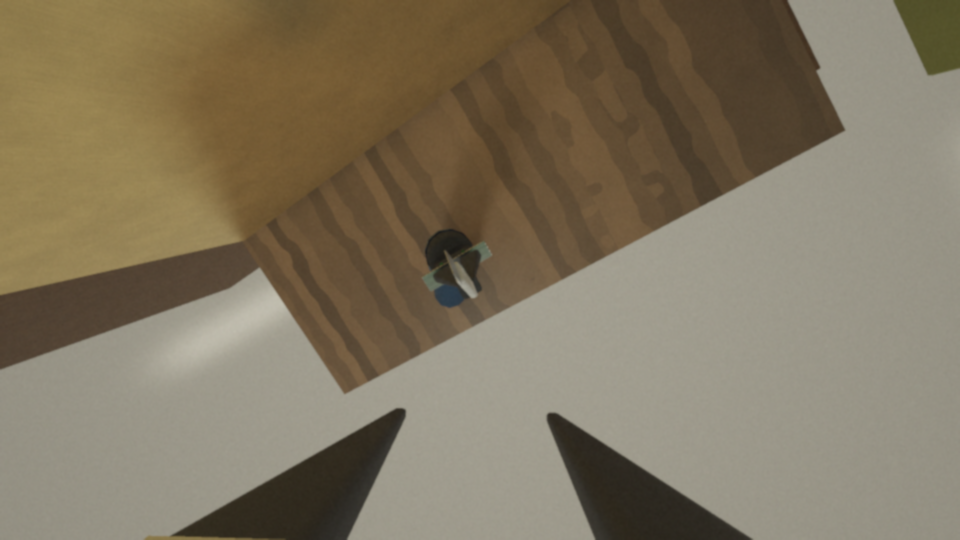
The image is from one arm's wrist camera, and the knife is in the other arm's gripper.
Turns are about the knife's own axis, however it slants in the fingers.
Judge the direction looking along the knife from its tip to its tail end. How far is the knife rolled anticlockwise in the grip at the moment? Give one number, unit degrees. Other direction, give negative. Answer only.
-9

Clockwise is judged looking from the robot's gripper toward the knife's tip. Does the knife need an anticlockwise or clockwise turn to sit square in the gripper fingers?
Clockwise

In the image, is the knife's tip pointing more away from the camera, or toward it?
Toward
